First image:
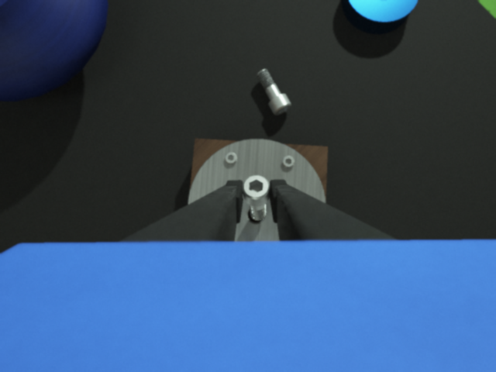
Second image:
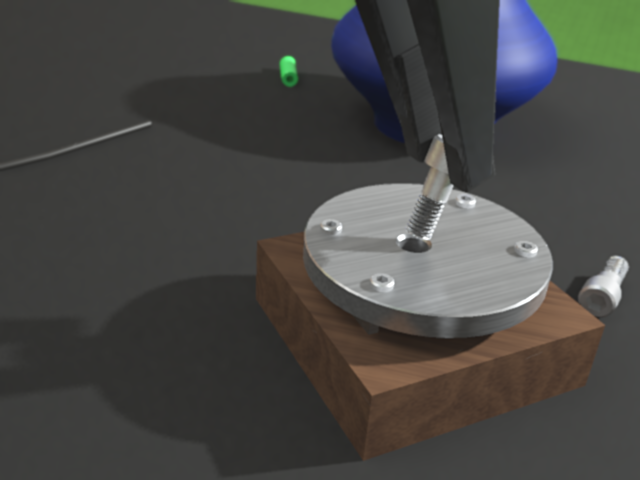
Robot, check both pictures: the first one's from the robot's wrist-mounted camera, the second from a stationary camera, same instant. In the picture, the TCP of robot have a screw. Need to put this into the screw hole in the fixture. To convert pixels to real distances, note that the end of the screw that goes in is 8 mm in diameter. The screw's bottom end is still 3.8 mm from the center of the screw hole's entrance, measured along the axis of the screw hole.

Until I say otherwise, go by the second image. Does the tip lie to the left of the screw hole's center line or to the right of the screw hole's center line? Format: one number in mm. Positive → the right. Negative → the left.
+0.7

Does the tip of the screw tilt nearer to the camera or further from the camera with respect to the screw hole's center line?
Nearer

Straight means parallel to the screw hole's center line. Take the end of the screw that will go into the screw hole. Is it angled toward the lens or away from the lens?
Toward the lens
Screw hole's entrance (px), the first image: (256, 214)
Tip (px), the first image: (258, 213)
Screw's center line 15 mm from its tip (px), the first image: (257, 200)
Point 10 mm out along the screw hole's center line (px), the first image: (255, 212)
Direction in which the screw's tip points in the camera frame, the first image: [0.06, 0.49, 0.87]
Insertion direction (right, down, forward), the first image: [0.02, 0.17, 0.99]
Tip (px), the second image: (417, 234)
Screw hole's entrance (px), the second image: (414, 243)
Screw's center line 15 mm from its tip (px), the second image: (437, 186)
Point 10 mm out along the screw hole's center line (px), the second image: (418, 213)
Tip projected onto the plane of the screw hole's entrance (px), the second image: (416, 245)
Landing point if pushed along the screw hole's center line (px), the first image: (258, 214)
